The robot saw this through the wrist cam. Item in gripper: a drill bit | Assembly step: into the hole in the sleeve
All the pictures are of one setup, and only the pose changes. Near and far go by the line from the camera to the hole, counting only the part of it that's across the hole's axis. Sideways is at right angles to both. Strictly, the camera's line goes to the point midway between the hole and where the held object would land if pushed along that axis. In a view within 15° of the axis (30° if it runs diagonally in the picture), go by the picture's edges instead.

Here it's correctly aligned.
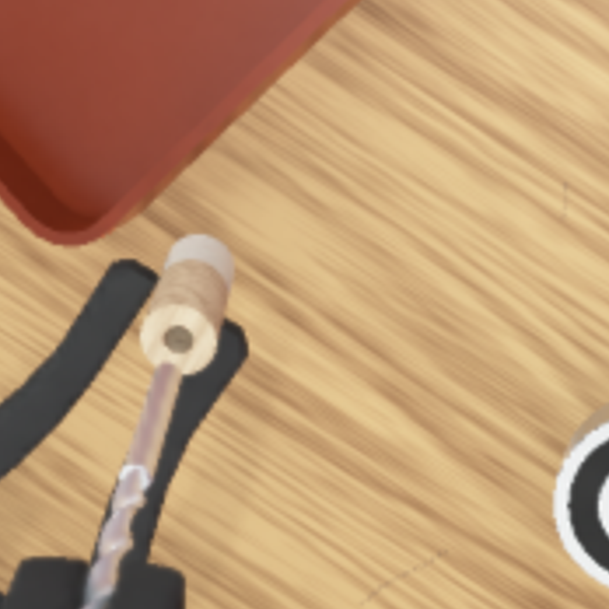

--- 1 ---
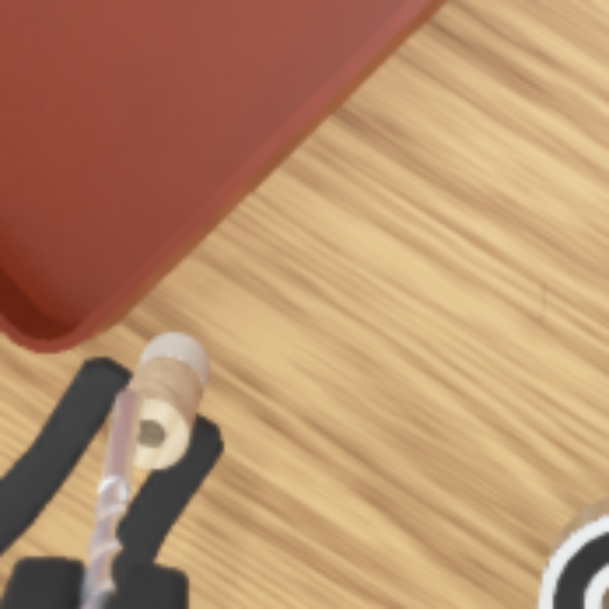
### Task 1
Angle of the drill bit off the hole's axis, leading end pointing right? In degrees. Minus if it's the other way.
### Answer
-5
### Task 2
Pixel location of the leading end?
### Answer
x=129, y=400
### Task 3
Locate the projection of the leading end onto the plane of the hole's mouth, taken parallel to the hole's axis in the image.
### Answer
x=132, y=394

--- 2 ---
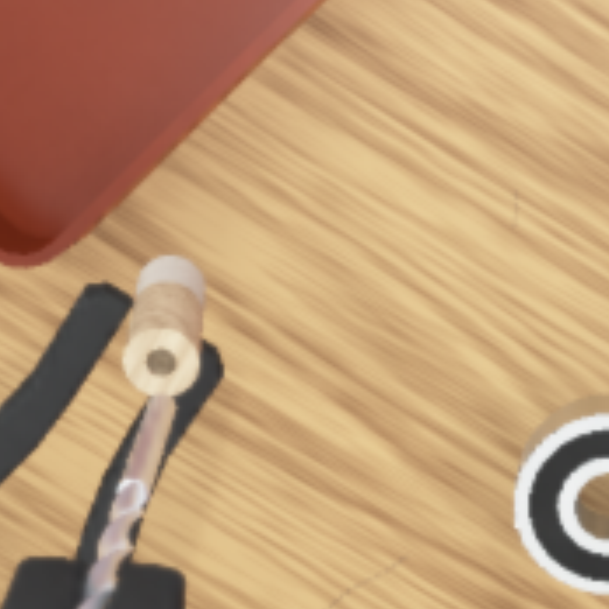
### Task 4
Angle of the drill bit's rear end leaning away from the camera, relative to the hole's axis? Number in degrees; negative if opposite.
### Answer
-5
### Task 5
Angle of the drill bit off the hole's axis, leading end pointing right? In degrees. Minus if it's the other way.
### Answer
4
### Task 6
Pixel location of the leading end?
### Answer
x=162, y=404
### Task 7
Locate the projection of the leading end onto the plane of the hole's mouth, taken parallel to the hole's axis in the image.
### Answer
x=166, y=370

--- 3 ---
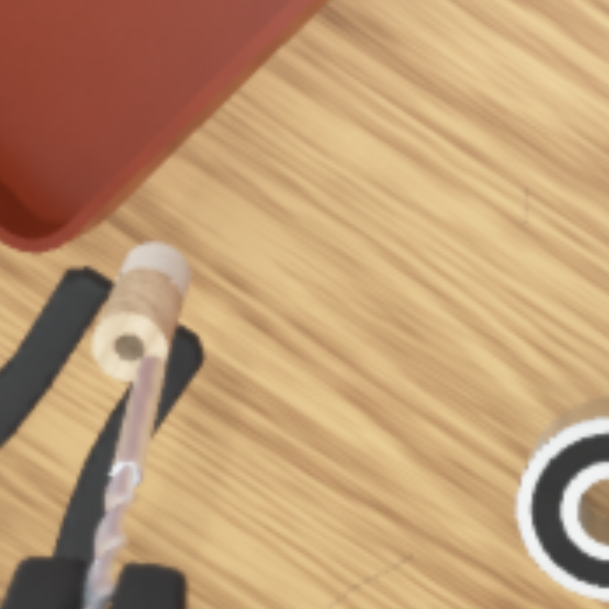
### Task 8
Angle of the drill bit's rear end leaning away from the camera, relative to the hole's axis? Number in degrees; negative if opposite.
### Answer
0
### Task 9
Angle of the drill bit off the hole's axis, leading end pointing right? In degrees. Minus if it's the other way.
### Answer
-2
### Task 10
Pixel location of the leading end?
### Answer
x=151, y=365
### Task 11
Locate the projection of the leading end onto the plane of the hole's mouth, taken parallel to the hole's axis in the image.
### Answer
x=163, y=331

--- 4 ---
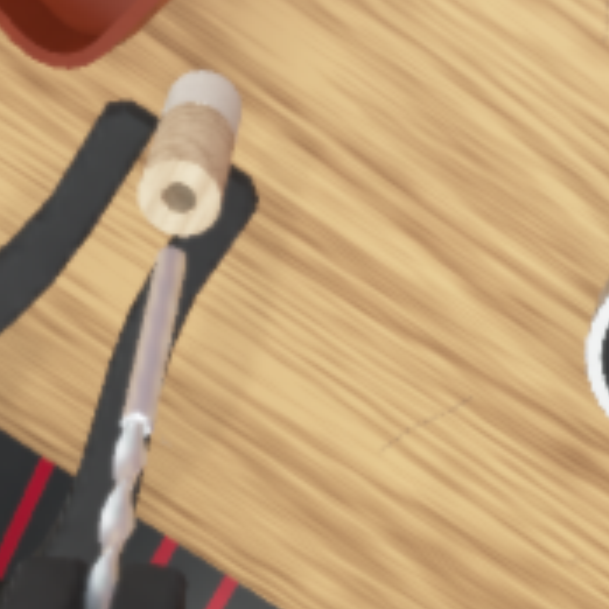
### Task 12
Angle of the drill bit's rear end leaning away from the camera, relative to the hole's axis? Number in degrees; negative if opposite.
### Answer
12
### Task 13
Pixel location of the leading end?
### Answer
x=172, y=256
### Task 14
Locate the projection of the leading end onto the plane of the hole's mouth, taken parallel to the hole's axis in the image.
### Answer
x=179, y=229
